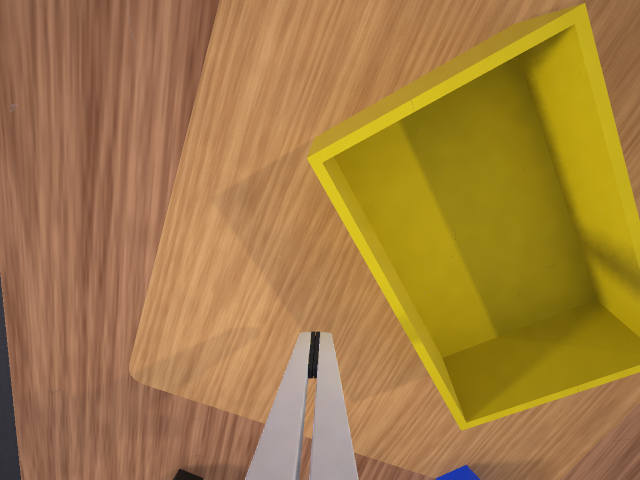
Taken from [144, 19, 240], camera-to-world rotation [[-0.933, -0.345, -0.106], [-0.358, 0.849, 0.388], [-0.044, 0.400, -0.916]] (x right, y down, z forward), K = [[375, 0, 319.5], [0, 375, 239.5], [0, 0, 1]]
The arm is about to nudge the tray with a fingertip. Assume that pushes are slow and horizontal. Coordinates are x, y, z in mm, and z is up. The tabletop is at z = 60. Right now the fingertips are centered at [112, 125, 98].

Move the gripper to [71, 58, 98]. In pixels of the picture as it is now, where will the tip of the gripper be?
[469, 242]

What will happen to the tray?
It slides, and turns clockwise by about 15° (seen from above).

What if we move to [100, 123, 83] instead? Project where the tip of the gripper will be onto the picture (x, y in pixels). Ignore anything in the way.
[340, 320]

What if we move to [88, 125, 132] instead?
[369, 411]

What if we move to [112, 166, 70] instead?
[293, 358]

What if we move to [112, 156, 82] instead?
[297, 360]

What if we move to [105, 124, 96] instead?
[331, 336]

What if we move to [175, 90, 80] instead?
[217, 208]
